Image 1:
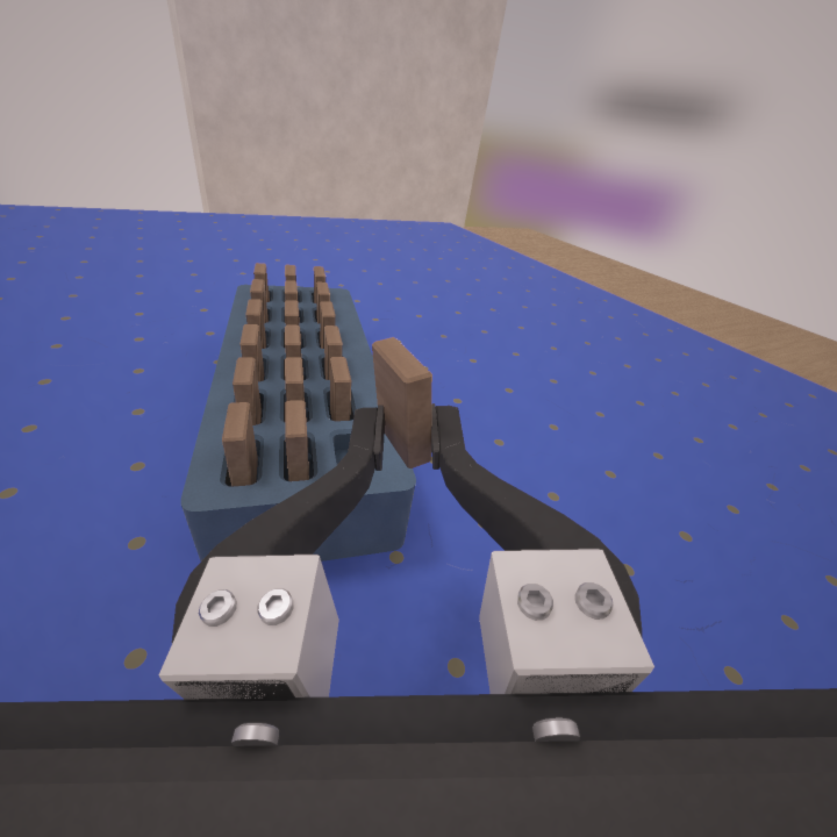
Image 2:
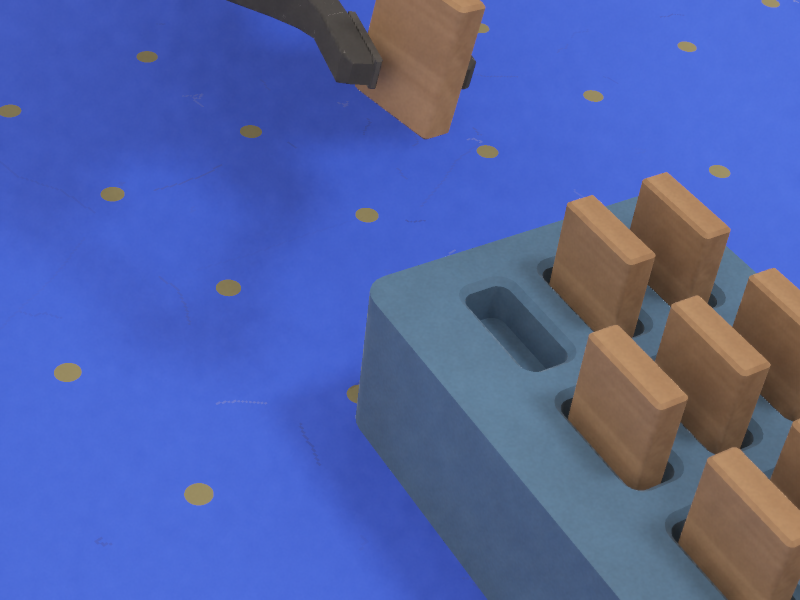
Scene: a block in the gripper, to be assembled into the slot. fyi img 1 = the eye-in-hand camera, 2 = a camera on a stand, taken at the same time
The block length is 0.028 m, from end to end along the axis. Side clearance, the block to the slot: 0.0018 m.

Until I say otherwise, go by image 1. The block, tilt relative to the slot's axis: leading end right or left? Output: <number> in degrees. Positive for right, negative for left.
8.7

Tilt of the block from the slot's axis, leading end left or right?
right

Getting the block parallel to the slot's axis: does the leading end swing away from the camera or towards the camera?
towards

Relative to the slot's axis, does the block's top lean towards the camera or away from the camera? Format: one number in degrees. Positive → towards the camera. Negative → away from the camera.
1.8

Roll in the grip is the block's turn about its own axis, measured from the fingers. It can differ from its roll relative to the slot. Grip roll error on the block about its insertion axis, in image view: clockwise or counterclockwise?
counterclockwise

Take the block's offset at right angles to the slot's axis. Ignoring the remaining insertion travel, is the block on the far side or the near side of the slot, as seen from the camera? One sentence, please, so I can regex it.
It is on the near side.

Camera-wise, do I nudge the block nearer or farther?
farther

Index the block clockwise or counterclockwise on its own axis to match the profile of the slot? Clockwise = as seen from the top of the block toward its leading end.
clockwise

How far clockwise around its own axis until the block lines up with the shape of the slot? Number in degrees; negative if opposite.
11.6

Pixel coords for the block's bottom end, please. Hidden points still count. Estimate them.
[404, 443]

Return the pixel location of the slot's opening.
[348, 451]

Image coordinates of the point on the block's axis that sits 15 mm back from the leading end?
[402, 400]

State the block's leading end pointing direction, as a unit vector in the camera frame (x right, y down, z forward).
[0.03, 0.78, 0.63]

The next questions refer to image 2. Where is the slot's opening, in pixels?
[516, 322]

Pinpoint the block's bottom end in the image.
[400, 111]

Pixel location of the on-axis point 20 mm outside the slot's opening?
[532, 243]

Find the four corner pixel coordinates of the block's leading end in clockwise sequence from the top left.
[356, 88], [377, 83], [444, 134], [424, 140]

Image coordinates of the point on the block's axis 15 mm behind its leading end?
[419, 42]

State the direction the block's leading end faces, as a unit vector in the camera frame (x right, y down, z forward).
[-0.23, 0.78, 0.59]

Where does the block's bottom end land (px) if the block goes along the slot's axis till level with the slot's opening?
[385, 237]

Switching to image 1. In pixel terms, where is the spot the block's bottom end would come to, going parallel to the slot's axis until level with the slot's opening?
[392, 515]

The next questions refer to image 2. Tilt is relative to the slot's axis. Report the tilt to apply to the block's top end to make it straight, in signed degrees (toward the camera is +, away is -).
+5.3°

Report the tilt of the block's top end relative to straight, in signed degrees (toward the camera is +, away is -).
-5.3°
